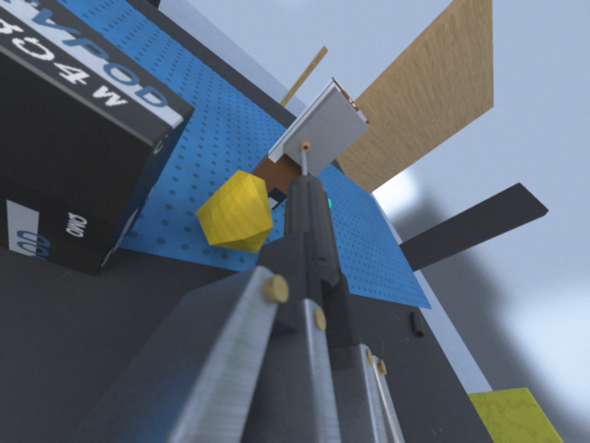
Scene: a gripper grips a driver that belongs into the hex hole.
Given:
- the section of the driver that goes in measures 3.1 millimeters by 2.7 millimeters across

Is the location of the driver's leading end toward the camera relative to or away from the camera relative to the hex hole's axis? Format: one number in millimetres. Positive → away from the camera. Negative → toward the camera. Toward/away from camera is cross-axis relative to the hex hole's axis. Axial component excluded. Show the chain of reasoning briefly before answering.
Tip at (303, 152), hex hole at (305, 148)
Gap along the axis ≈ 5.1 mm
Pushed straight in, it lands at (303, 148)
Its miss has a component of 0.3 px away from the camera
Scale that way ≈ 1.42 px/mm
Offset = 0.3 / 1.42 = 0.2 mm
Answer: 0.2
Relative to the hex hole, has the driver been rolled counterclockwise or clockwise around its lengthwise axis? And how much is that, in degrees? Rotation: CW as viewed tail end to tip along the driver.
Unclear from this view: somewhere between 26° clockwise and 27° counterclockwise. I'd look again from closer, or from another side.
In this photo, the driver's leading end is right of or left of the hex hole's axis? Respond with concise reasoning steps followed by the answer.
Tip at (303, 152), hex hole at (305, 148)
Gap along the axis ≈ 5.1 mm
Pushed straight in, it lands at (303, 148)
Its miss has a component of 2.5 px left
Scale that way ≈ 1.48 px/mm
Offset = 2.5 / 1.48 = 1.7 mm
Answer: left
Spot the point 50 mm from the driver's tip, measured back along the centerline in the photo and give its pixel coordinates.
(306, 198)
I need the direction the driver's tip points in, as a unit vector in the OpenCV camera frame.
[0.00, -0.71, 0.71]
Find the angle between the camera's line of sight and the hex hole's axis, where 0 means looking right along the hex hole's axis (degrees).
25°
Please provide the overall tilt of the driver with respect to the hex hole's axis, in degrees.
0°
